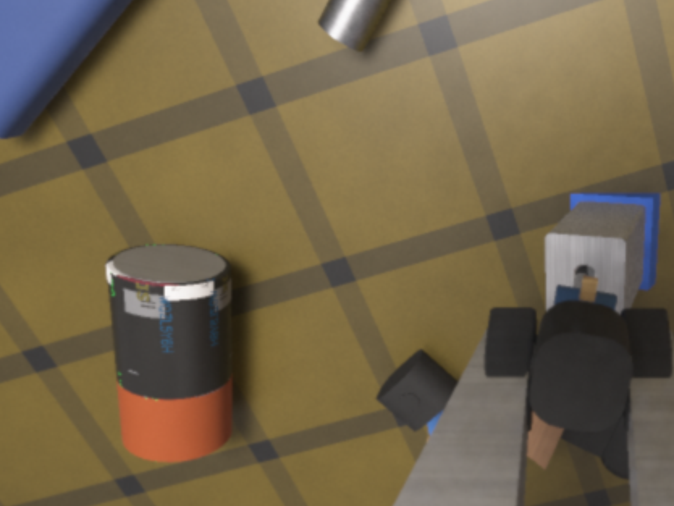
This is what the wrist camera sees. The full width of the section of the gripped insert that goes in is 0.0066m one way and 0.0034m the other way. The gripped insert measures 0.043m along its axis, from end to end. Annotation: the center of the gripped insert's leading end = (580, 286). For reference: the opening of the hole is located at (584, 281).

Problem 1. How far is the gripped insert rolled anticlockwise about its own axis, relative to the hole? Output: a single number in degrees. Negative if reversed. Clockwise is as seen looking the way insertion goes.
-10

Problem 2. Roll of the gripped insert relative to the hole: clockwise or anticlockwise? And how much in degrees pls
10° clockwise

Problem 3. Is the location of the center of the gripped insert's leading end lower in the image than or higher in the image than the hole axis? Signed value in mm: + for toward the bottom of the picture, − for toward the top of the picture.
-0.1

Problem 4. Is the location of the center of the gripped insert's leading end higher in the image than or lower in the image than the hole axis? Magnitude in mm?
0.1 mm higher

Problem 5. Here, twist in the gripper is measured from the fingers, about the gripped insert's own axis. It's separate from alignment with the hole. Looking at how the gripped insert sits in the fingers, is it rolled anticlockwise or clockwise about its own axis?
clockwise

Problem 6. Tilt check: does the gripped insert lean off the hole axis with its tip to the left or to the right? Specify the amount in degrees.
13° left

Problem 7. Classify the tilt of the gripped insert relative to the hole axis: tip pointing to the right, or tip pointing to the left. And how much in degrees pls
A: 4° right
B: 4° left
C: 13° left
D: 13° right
C
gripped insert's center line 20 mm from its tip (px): (580, 324)
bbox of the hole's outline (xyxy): [574, 265, 594, 297]
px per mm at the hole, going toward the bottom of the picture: 4.3
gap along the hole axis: 3.4 mm
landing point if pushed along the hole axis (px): (584, 281)
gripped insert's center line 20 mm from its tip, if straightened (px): (555, 324)
